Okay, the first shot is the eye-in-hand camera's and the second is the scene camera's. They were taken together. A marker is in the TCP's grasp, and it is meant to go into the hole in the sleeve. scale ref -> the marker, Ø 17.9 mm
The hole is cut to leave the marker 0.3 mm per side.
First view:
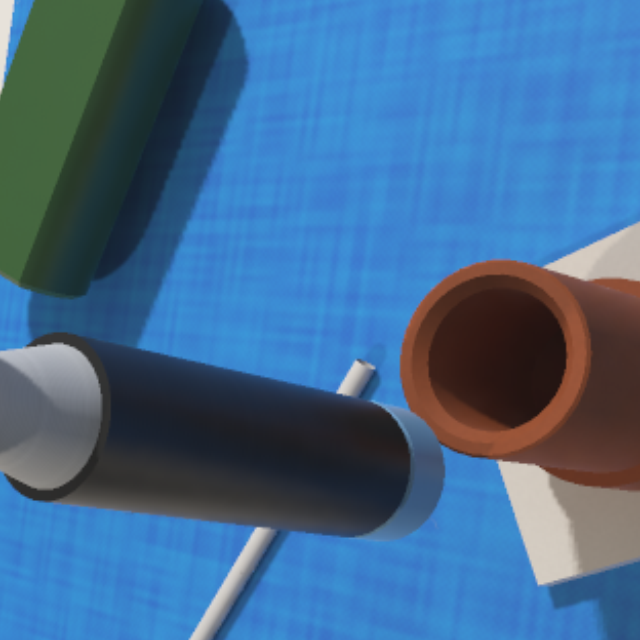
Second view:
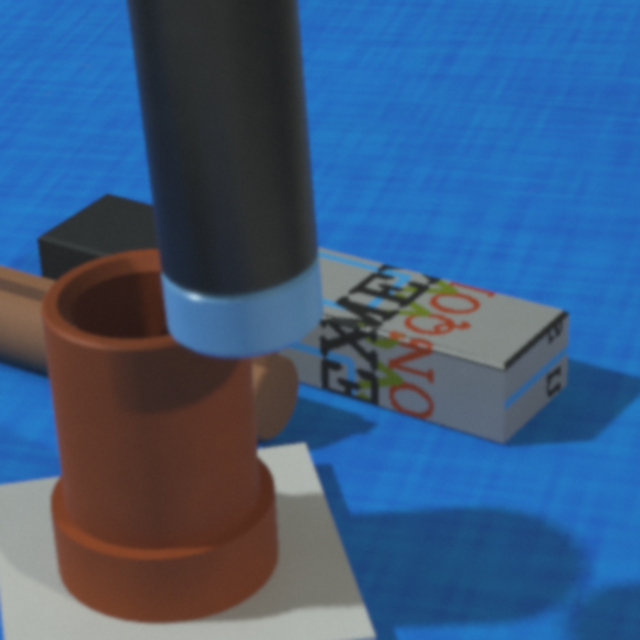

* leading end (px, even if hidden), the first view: x=386, y=473
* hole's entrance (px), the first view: x=488, y=358
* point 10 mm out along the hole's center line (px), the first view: x=444, y=348
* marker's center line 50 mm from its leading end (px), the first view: x=120, y=428
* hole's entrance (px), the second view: x=143, y=295
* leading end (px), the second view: x=245, y=323
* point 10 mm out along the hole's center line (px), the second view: x=136, y=222
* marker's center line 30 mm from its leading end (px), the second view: x=220, y=78
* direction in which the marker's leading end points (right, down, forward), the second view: [0.15, 0.83, 0.53]
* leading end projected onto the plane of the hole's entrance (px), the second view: x=247, y=348
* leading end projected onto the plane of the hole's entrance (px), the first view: x=401, y=475
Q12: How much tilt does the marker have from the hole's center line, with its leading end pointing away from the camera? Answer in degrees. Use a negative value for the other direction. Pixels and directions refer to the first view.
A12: 0
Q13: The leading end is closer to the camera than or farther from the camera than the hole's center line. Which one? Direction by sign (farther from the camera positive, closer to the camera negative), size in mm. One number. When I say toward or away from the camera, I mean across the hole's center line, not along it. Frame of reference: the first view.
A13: 9.4
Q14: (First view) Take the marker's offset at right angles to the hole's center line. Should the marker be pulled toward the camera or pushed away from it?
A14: pulled
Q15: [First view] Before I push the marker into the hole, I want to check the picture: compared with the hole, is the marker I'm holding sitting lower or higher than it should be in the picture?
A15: lower
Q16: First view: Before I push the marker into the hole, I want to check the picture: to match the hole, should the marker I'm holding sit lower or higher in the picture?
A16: higher
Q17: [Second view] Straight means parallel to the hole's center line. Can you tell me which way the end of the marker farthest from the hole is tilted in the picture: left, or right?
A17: Left
